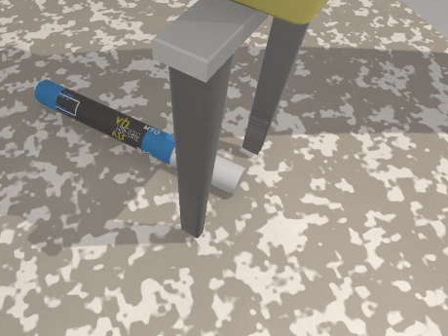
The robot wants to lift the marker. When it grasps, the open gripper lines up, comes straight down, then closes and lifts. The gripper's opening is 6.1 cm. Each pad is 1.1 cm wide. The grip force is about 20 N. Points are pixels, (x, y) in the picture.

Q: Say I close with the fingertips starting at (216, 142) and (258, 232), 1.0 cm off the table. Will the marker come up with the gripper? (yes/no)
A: no
